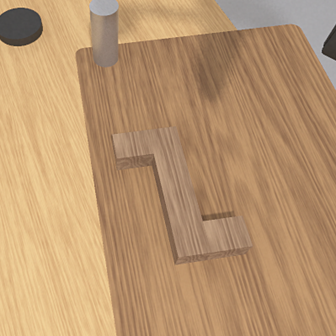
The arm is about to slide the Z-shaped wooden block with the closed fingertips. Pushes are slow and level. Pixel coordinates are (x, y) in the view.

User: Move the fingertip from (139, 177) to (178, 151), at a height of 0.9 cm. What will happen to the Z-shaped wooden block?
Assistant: It slides, and turns clockwise by about 25° (seen from above).
